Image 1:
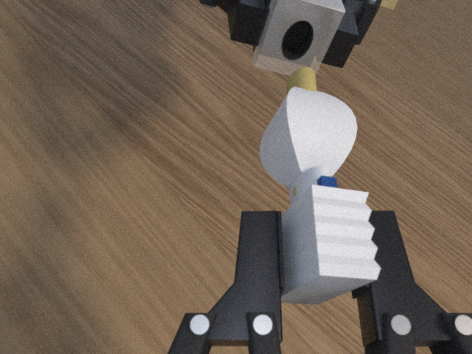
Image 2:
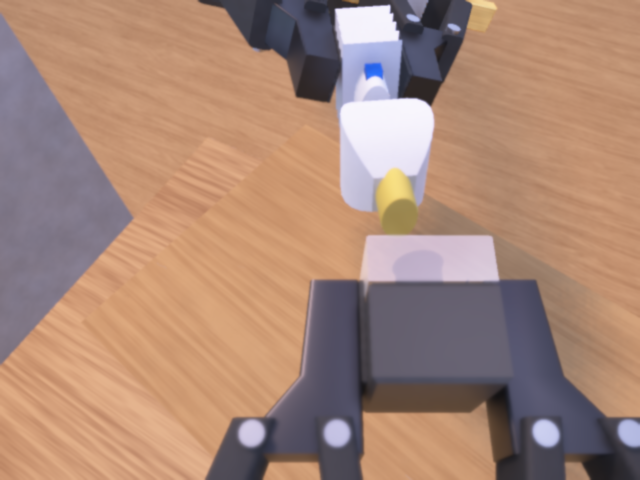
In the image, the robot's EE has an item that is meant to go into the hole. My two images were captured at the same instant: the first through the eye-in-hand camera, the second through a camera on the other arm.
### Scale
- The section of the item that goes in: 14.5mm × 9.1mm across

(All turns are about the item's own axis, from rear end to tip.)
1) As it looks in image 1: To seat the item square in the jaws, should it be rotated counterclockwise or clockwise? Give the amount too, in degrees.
Counterclockwise, 17°
